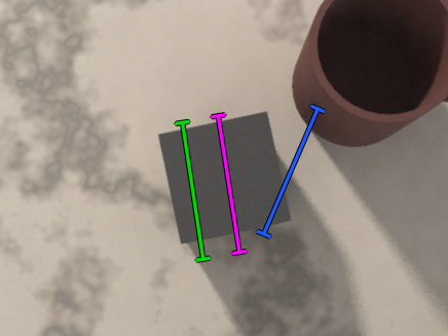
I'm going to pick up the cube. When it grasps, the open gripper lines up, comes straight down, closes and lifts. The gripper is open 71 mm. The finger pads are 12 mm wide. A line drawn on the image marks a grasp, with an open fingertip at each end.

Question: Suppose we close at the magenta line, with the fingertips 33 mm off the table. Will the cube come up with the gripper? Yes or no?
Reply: Yes
